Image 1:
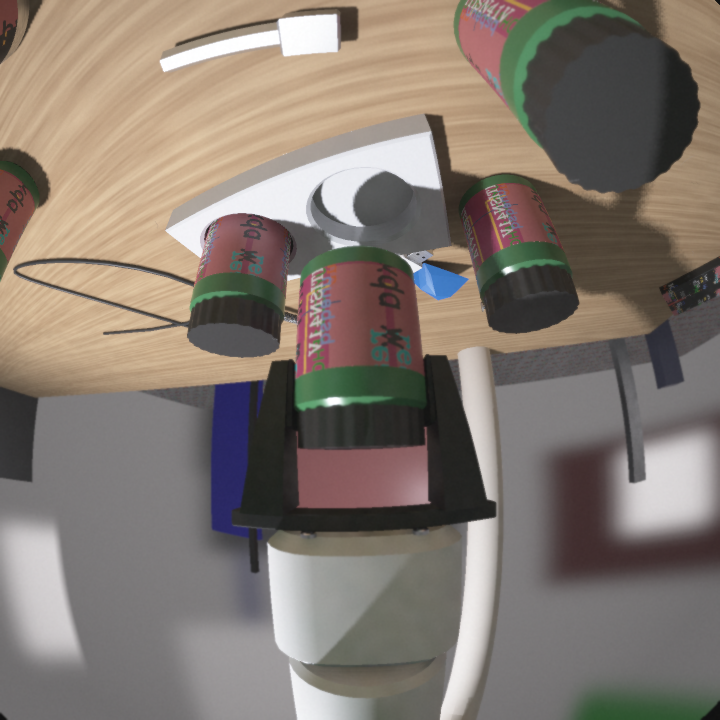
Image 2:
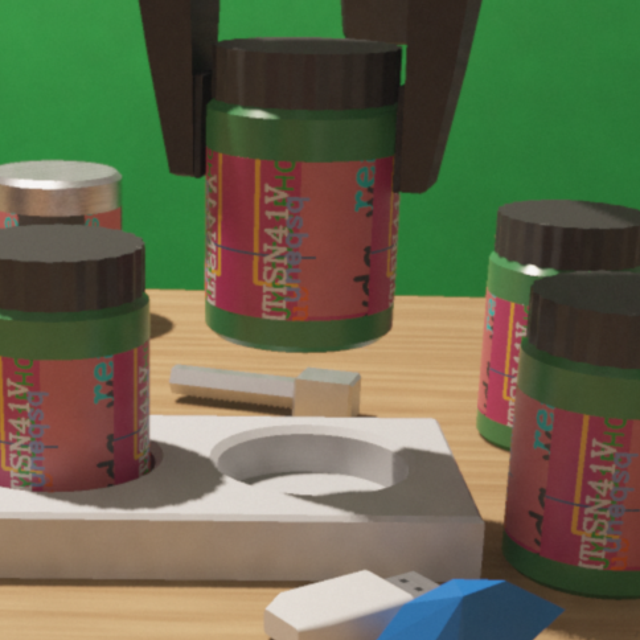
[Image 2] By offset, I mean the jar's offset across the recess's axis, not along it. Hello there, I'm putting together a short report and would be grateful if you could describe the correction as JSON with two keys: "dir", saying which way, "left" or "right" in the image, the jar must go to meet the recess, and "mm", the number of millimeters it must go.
{"dir": "right", "mm": 5.0}
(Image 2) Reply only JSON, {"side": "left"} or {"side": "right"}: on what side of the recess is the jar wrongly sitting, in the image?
{"side": "left"}
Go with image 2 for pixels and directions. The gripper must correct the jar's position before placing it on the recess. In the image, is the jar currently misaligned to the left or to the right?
To the left
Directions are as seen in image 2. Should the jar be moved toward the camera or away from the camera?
away from the camera
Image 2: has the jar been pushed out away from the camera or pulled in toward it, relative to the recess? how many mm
pulled in toward the camera, 2.4 mm
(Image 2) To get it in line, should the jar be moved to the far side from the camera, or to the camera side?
To the far side from the camera, 2.4 mm.
